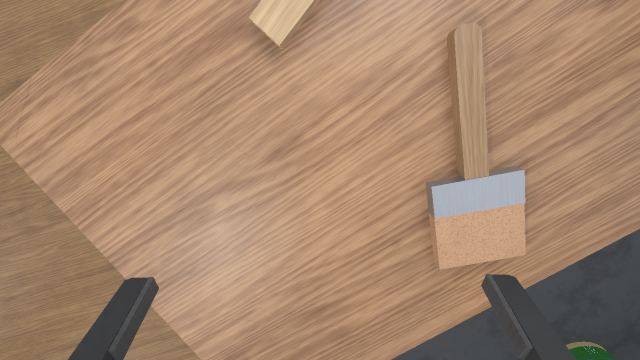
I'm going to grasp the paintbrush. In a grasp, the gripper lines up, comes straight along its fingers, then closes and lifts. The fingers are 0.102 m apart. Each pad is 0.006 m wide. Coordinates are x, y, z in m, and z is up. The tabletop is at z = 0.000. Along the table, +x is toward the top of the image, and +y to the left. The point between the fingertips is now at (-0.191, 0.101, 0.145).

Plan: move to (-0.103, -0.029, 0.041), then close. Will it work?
No.

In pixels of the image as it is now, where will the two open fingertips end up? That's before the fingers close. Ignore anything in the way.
(457, 41) and (634, 39)
